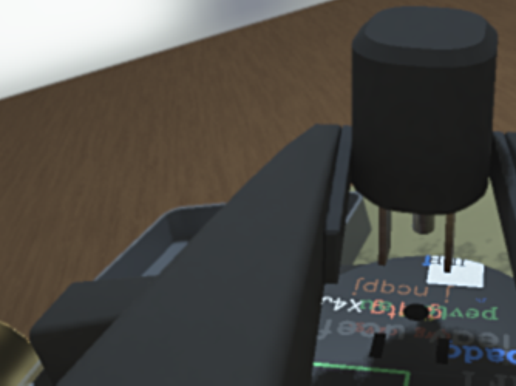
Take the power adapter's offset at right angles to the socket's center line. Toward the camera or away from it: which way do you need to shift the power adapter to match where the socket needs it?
Toward
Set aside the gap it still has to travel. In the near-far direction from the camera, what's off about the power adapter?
It's too far from the camera.
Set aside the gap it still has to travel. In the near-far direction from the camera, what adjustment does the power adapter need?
Move it nearer the camera.
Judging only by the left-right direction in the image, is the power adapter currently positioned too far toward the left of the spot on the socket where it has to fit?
No
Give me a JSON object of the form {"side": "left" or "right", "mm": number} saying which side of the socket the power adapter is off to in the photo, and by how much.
{"side": "right", "mm": 1.2}
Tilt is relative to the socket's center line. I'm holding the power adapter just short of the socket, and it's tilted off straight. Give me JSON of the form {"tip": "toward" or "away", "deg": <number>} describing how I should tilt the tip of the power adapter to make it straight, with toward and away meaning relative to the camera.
{"tip": "toward", "deg": 2}
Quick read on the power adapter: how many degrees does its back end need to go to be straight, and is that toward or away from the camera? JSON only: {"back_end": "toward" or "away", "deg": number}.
{"back_end": "away", "deg": 2}
